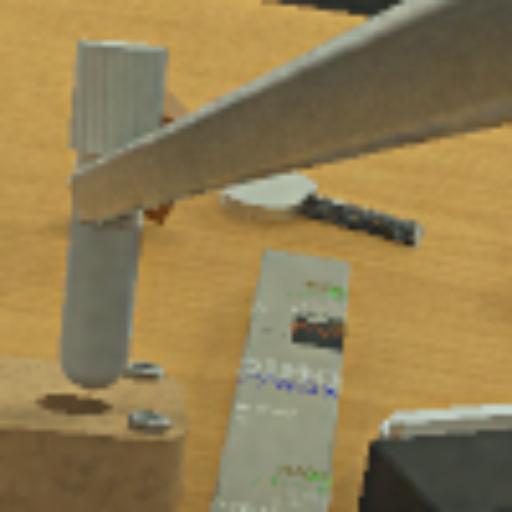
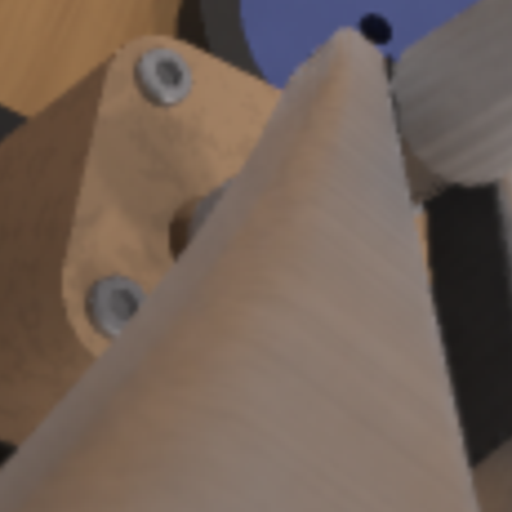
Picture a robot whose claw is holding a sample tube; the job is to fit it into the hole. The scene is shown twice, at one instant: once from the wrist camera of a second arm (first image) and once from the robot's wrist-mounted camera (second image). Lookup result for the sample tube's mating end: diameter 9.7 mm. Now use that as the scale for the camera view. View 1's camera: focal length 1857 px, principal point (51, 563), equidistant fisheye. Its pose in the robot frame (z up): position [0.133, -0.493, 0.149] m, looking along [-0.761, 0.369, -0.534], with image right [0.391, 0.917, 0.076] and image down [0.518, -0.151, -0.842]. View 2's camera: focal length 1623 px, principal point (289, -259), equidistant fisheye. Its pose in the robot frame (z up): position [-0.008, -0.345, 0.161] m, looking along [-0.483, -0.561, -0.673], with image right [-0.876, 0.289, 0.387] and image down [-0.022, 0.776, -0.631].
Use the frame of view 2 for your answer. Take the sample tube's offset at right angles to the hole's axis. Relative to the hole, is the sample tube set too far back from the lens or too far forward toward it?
Too far forward toward the lens, 2.9 mm.
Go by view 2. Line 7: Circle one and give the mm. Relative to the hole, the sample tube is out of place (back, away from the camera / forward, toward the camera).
Forward, toward the camera, 2.9 mm
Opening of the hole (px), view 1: (73, 404)
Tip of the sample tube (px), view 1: (90, 388)
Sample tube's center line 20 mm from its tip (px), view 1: (104, 245)
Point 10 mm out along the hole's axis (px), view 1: (79, 334)
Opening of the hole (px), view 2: (217, 248)
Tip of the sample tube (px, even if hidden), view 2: (214, 251)
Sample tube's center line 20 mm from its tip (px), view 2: (348, 174)
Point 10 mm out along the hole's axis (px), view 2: (279, 212)
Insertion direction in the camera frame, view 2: [-0.58, 0.54, 0.61]
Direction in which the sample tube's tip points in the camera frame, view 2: [-0.58, 0.53, 0.61]
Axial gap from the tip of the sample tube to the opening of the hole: 2.9 mm
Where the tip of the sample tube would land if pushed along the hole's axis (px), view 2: (196, 261)
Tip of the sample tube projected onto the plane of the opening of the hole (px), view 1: (88, 409)
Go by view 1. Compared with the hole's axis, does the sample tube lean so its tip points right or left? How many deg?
0°
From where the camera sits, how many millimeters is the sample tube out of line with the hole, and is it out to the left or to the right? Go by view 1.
2.2 mm, to the right
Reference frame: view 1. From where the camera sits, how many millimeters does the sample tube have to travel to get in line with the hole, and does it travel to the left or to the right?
2.2 mm, to the left
